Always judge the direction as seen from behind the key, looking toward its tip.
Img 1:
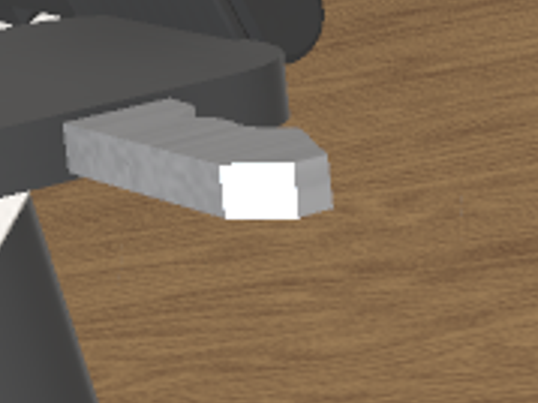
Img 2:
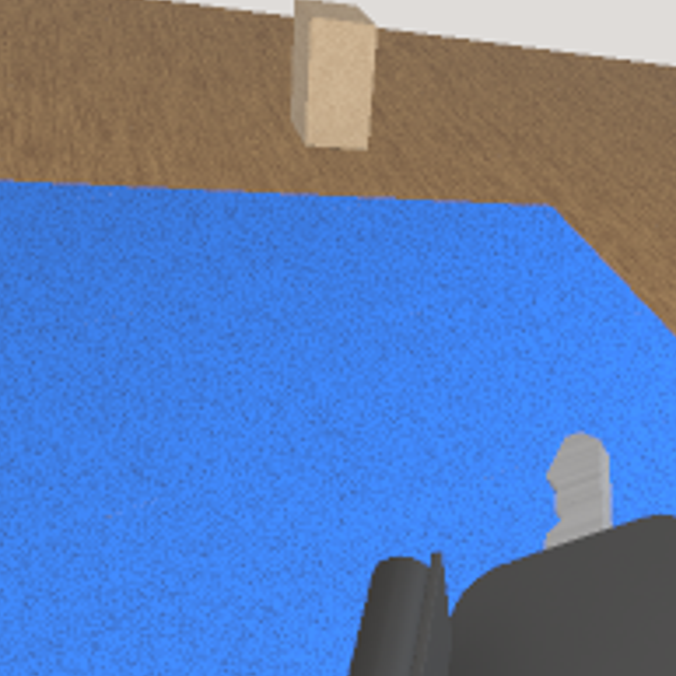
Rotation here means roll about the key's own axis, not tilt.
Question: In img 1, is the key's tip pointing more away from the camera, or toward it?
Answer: toward
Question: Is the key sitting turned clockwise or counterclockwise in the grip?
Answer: counterclockwise
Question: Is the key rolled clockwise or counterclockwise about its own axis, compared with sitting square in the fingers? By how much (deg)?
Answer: 24 deg counterclockwise
